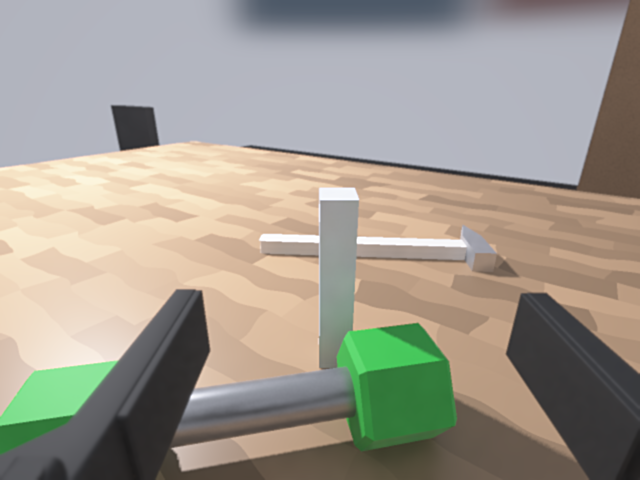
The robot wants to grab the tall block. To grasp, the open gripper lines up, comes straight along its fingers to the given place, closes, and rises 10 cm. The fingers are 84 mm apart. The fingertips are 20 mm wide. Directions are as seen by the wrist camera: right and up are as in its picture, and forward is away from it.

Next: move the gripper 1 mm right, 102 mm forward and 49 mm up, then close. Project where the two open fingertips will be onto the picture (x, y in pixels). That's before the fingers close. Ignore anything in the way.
(265, 192) and (417, 193)

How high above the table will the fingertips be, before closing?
113 mm

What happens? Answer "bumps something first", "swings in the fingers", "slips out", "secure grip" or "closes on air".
secure grip
